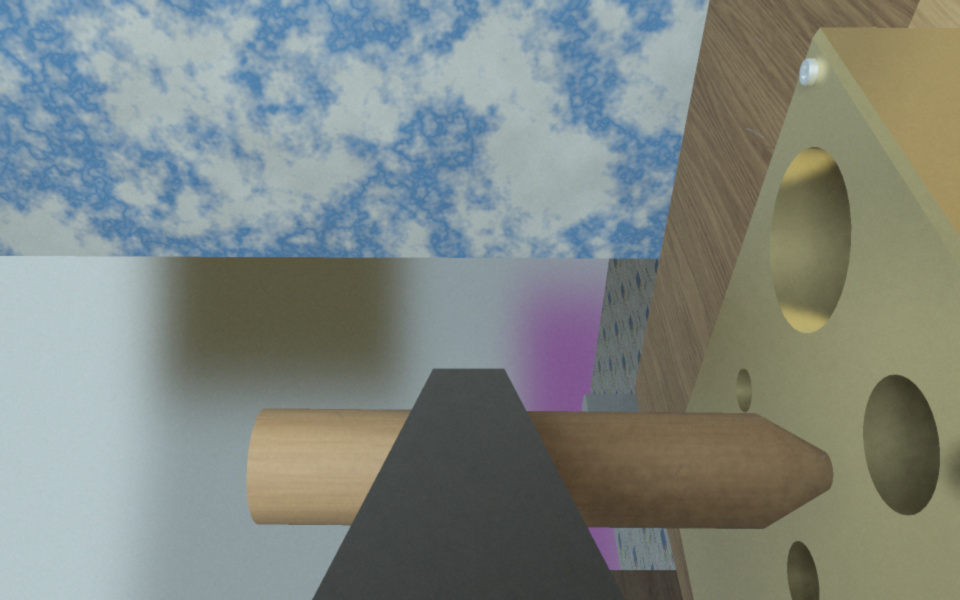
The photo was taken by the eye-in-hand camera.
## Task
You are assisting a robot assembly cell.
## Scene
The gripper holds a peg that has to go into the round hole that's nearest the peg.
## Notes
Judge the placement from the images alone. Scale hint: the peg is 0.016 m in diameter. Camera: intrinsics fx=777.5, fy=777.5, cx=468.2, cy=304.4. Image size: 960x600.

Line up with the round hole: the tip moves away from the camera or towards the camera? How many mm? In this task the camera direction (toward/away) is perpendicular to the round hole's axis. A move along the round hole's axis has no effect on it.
towards, 2.5 mm

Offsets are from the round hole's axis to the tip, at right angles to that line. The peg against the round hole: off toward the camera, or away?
away

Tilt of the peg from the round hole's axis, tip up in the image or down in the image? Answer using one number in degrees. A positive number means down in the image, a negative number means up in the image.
0

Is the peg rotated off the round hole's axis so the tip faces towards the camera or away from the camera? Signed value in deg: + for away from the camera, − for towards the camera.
0

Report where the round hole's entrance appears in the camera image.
(898, 443)

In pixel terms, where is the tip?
(824, 470)

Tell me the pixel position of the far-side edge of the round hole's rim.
(863, 444)

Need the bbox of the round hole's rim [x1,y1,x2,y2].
[863, 374, 939, 515]

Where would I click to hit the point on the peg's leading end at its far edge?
(815, 470)

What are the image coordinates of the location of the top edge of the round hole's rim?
(891, 374)

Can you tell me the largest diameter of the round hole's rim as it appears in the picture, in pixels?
142 px

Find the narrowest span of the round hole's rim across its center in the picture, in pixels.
75 px

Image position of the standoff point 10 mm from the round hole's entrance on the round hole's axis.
(826, 443)

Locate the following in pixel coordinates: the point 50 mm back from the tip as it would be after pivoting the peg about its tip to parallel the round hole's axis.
(470, 469)

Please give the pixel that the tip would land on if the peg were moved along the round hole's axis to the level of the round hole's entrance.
(891, 471)
